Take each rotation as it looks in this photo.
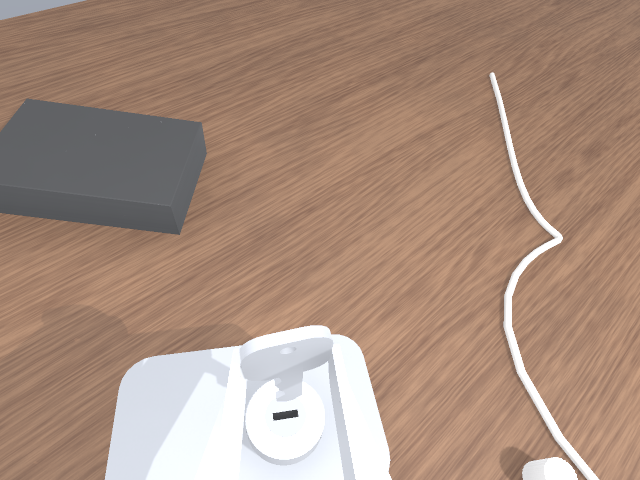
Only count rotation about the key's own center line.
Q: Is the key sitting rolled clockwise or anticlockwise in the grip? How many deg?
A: 10 degrees anticlockwise
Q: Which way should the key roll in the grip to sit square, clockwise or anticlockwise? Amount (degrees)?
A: 10 degrees clockwise
